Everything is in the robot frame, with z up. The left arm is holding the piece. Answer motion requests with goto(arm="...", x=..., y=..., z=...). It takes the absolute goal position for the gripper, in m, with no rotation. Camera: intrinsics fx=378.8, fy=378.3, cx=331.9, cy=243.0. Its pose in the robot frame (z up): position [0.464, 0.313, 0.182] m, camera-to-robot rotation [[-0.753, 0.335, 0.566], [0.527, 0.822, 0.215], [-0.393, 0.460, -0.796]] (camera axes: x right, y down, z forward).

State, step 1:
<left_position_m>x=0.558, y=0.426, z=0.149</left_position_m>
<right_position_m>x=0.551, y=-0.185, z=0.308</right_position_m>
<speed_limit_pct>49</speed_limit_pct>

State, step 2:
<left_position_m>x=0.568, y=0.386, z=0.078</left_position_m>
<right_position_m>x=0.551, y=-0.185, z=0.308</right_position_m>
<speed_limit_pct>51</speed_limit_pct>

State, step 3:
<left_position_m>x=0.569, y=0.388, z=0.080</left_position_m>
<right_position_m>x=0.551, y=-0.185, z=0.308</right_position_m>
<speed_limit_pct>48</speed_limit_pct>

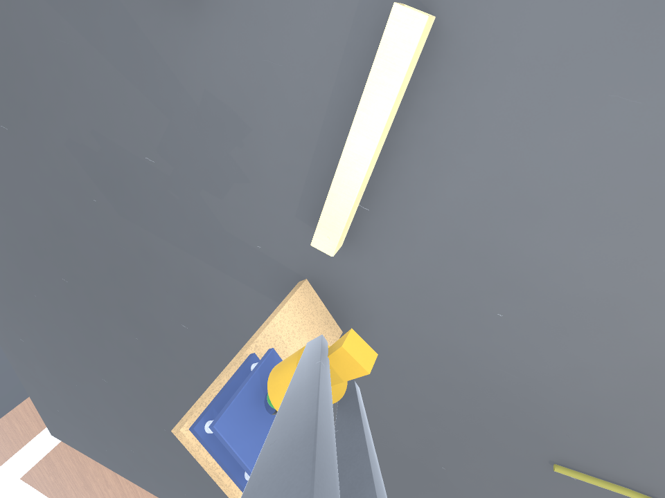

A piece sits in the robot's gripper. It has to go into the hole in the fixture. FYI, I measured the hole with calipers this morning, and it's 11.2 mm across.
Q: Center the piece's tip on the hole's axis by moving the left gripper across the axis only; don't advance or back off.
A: goto(arm="left", x=0.569, y=0.390, z=0.080)
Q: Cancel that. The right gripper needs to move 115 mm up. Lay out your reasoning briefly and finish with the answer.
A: Now at x=0.551, y=-0.185, z=0.308
Move by x=0.000, y=0.000, z=0.115
x: 0.551 + 0.000 = 0.551
y: -0.185 + 0.000 = -0.185
z: 0.308 + 0.115 = 0.423
Answer: goto(arm="right", x=0.551, y=-0.185, z=0.423)
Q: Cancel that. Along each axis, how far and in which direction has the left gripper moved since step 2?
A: x=0.001, y=0.002, z=0.002
